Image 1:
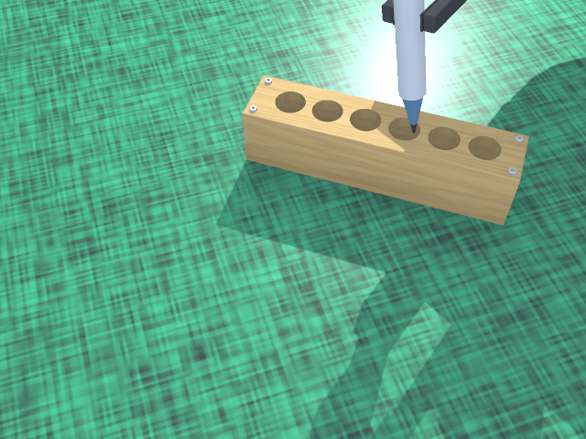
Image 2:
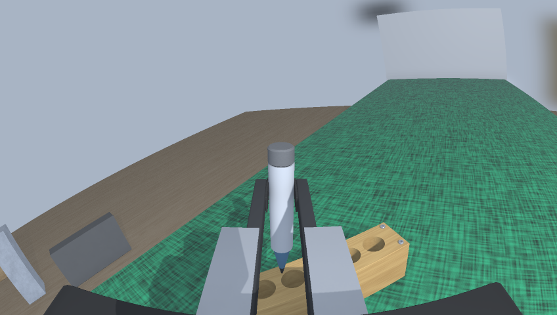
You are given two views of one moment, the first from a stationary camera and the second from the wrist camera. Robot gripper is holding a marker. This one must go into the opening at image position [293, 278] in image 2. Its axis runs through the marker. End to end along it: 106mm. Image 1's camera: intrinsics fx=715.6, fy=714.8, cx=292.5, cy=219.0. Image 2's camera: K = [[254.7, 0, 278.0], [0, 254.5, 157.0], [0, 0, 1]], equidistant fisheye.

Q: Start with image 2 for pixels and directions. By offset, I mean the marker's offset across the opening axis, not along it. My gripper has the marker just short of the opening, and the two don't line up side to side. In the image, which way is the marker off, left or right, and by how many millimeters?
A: Left, 8 mm
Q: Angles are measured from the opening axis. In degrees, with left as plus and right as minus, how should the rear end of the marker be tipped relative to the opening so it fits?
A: +10.5°
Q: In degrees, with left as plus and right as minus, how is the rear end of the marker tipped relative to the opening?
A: -10.5°
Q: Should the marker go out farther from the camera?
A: No
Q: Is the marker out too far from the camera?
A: Yes
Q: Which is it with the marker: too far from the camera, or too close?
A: Too far from the camera, 5 mm.
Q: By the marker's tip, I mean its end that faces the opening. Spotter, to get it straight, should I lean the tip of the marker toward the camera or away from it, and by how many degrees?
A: Toward the camera, 2.6°
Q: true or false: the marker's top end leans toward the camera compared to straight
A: true
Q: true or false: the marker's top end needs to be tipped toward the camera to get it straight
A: false
